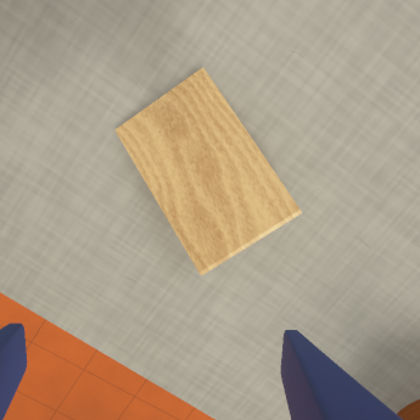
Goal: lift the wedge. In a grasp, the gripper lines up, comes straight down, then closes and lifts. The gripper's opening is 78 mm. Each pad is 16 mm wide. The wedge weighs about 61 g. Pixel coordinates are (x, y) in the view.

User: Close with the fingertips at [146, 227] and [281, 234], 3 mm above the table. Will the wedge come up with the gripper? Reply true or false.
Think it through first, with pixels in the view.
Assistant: Way in: clear.
The fingers overlap it by 36 mm from their tips.
They meet a corner or a slope.
That's too steep for friction to hold.
Answer: false
